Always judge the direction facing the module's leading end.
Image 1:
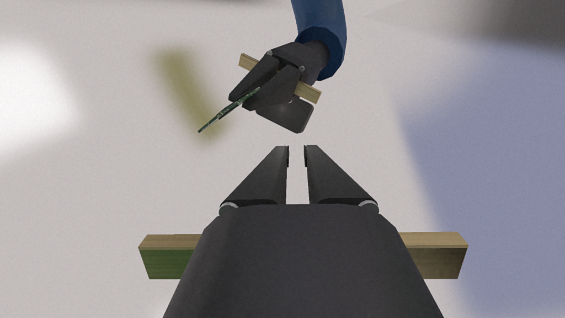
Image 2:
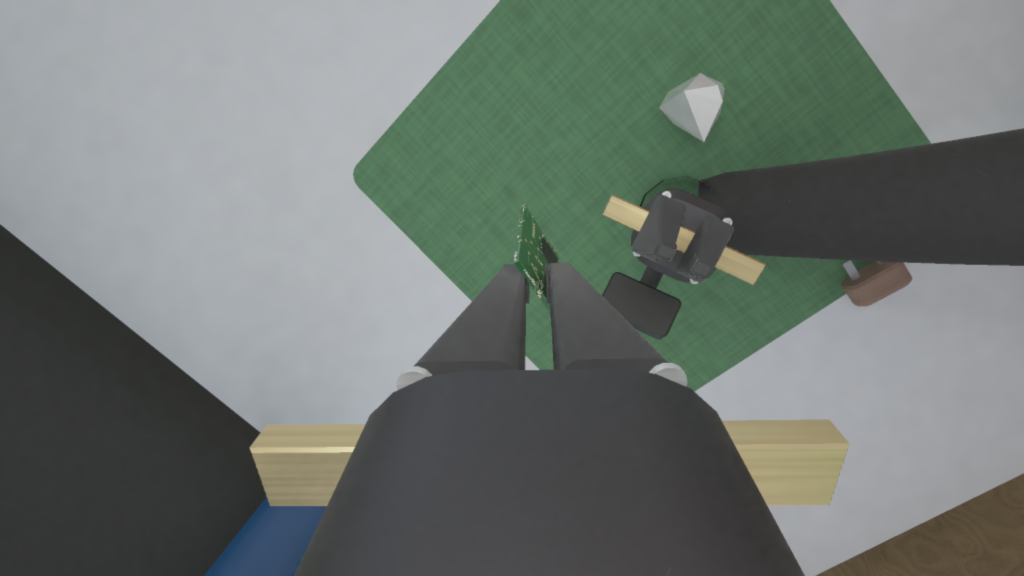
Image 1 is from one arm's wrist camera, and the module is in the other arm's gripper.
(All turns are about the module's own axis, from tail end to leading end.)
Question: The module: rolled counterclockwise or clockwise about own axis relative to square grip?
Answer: clockwise
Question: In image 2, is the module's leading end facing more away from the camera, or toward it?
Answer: away
